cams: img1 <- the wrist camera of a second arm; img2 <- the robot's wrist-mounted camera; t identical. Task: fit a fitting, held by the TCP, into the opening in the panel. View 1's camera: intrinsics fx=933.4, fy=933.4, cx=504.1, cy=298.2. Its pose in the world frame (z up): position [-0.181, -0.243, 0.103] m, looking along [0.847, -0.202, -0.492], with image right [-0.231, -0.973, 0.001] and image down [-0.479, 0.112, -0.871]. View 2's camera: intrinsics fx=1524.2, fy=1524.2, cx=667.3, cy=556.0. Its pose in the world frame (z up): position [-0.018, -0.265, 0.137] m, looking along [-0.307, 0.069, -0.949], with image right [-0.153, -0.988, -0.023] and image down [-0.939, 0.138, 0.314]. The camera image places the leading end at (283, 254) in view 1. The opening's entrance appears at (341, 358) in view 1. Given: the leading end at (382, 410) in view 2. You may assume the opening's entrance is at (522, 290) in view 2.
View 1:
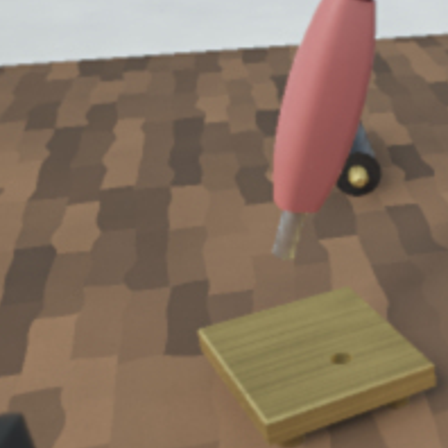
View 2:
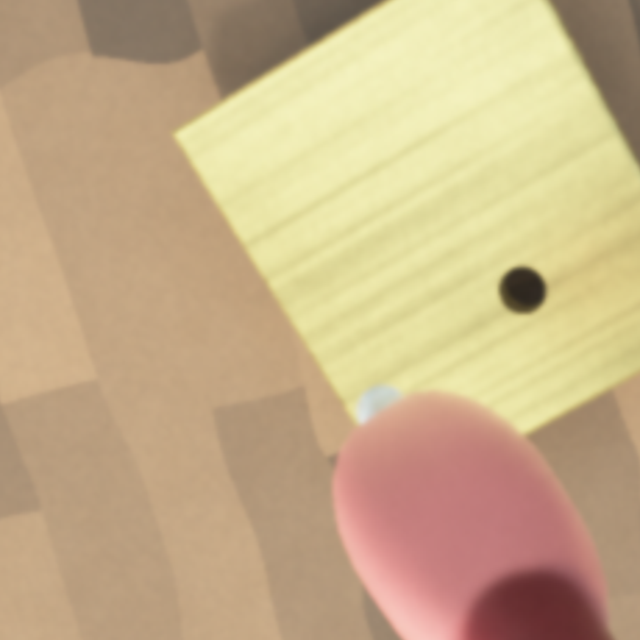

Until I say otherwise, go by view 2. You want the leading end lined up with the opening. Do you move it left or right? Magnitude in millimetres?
Right, 7.2 mm
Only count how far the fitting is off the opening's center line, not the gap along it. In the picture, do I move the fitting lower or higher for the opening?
Move it higher in the picture.
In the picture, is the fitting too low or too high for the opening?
It's too low in the picture.
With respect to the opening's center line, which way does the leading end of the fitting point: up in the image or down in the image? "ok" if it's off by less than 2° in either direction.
ok
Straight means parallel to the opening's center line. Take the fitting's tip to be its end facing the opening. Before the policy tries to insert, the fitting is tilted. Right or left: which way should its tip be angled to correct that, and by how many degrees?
Right, 20 degrees
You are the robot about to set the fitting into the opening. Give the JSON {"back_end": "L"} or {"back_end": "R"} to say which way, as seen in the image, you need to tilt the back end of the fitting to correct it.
{"back_end": "L"}
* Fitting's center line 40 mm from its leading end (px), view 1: (345, 21)
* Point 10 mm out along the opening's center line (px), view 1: (336, 311)
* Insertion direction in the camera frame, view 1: [0.00, 0.87, 0.49]
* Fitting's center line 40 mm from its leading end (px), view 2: (508, 602)
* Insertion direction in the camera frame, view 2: [0.02, -0.31, 0.95]
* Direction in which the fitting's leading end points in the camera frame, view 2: [-0.31, -0.31, 0.90]
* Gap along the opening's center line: 23.9 mm
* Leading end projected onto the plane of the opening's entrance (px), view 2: (439, 347)
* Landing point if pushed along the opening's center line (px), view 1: (298, 374)
